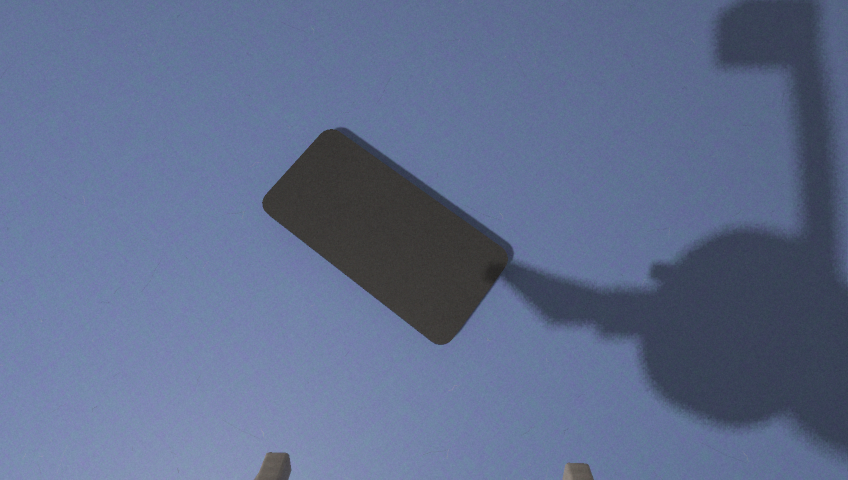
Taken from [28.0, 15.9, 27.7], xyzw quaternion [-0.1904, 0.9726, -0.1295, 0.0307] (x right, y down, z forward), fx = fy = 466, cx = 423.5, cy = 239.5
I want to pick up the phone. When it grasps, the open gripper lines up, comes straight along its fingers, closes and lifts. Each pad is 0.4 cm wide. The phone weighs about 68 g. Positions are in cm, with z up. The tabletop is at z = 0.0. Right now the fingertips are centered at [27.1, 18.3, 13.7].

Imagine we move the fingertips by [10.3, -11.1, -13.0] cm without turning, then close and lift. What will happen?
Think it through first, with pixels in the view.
Open fingertips: [282, 174] and [401, 176]
Their height above the table: 0.7 cm
Way in: a finger hits the phone at [409, 184].
Answer: A finger hits the phone on the way in.
